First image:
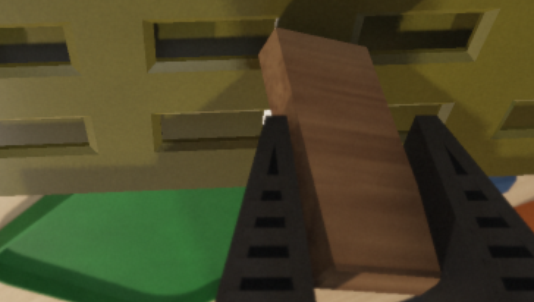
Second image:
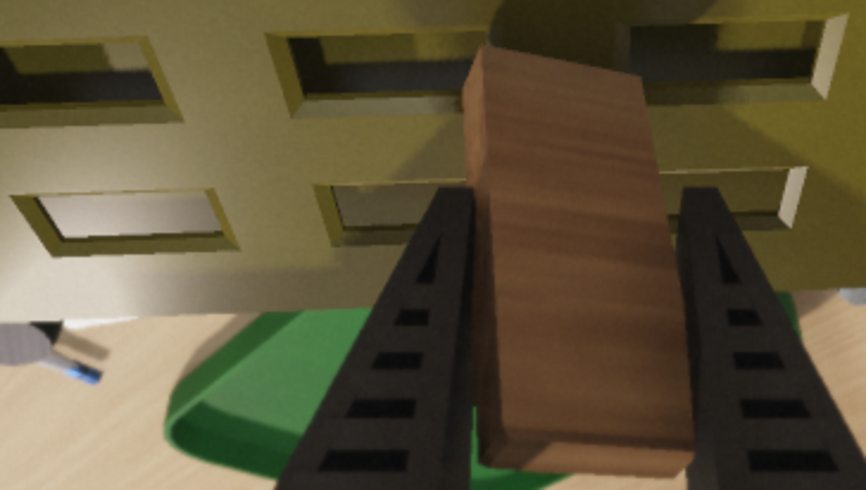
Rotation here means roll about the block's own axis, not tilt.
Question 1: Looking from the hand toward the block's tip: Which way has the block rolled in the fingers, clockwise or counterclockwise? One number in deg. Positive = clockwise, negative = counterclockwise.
21
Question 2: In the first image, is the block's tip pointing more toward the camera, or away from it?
away
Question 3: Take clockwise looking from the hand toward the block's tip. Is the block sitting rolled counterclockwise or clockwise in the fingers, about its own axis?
clockwise
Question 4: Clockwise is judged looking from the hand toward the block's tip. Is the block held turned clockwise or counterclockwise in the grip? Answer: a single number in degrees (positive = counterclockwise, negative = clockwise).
-21
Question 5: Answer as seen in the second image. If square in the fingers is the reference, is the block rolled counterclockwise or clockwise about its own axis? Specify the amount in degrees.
clockwise, 21°
